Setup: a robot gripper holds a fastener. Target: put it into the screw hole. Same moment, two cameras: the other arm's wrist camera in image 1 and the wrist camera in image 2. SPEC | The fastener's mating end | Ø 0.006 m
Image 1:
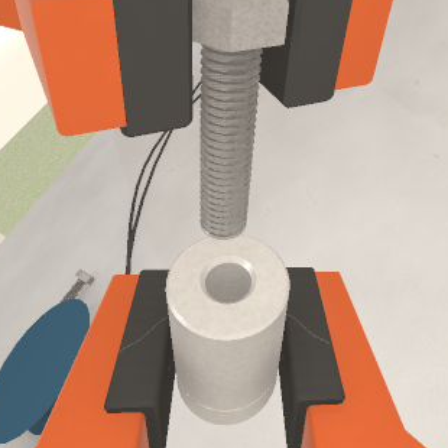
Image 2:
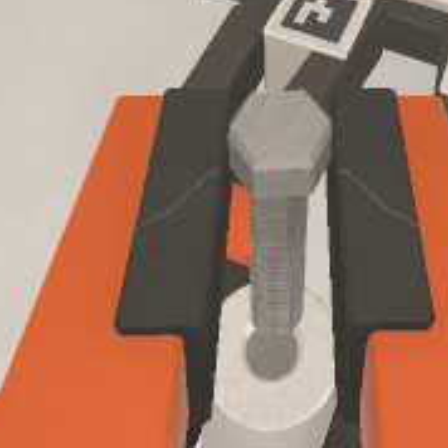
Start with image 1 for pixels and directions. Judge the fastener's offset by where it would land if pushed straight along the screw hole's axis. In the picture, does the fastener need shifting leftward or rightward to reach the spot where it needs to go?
It needs shifting rightward.
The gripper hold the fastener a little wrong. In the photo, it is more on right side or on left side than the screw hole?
Left side
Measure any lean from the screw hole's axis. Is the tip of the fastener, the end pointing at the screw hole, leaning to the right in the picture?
No
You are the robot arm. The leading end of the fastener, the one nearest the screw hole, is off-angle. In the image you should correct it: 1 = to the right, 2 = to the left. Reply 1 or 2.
1
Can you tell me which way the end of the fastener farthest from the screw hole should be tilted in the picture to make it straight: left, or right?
Left
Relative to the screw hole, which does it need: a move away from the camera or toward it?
toward
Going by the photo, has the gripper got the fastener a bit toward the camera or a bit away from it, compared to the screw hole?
A bit away from the camera, 1.3 mm.
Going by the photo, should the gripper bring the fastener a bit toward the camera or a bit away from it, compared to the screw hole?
A bit toward the camera, 1.3 mm.
